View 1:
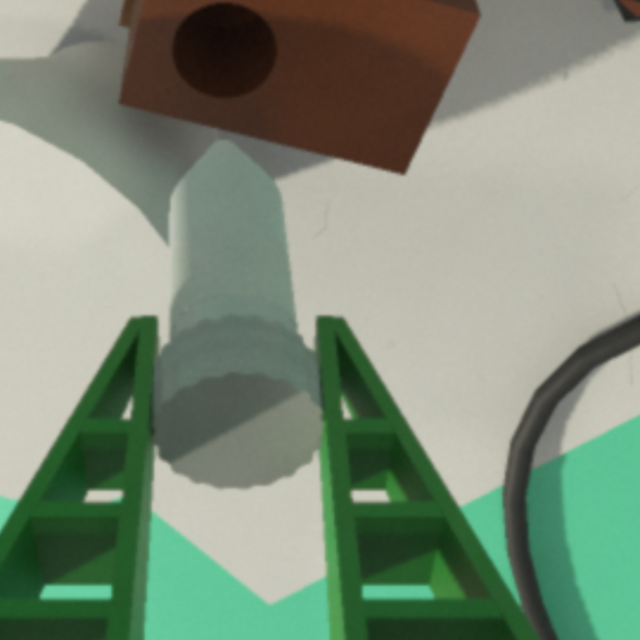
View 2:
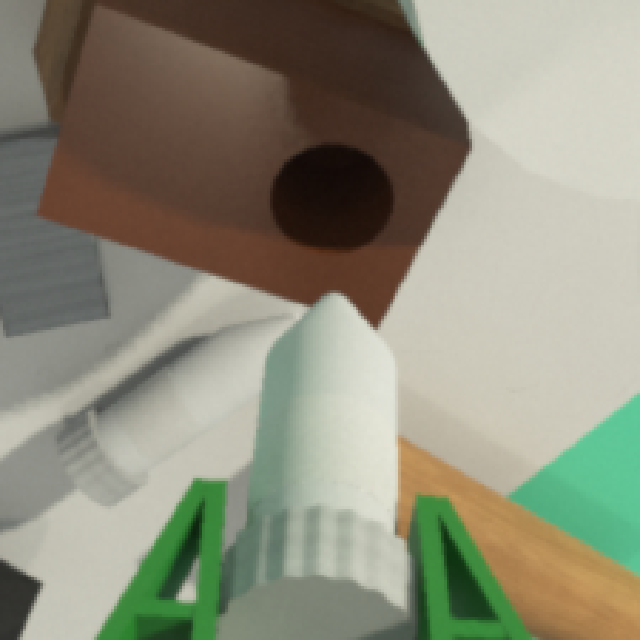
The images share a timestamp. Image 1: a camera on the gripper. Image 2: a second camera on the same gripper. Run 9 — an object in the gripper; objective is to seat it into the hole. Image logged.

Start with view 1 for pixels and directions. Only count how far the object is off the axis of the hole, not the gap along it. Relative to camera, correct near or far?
Near
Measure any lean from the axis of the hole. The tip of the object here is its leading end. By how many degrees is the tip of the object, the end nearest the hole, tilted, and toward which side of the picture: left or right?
2.2° to the left
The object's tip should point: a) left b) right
b
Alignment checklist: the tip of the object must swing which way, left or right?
right
